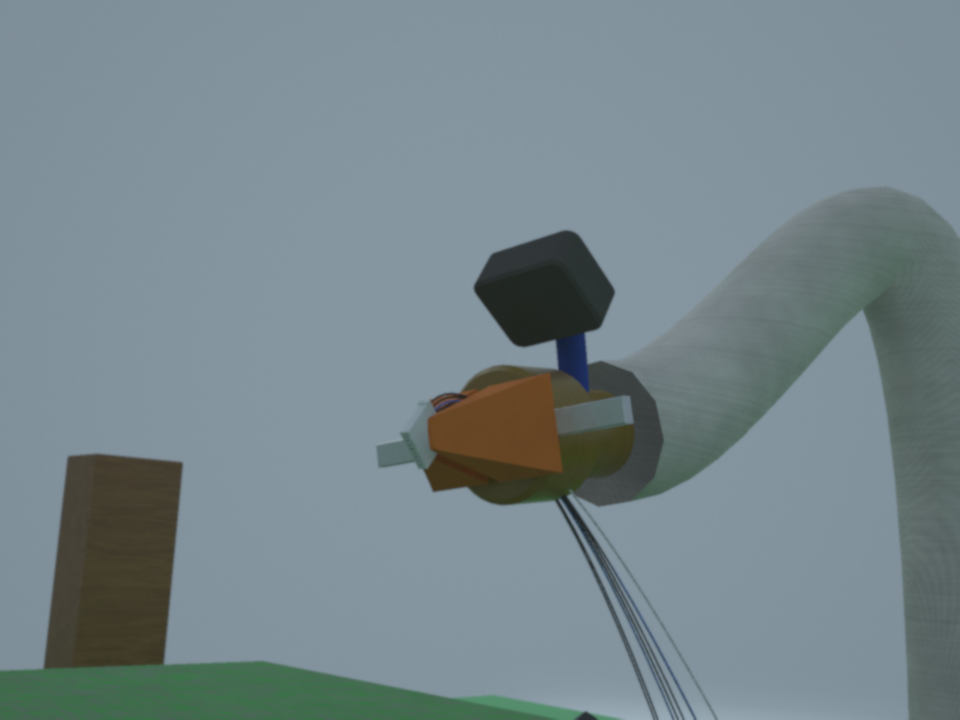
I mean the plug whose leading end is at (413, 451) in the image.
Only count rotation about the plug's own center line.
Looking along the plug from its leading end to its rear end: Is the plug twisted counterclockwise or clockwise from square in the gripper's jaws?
Clockwise
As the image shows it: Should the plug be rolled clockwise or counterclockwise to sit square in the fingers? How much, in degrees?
9 deg counterclockwise
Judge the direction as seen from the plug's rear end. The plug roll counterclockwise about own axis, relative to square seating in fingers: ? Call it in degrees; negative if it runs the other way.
9
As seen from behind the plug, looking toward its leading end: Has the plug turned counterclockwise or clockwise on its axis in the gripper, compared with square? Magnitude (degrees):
9 deg counterclockwise
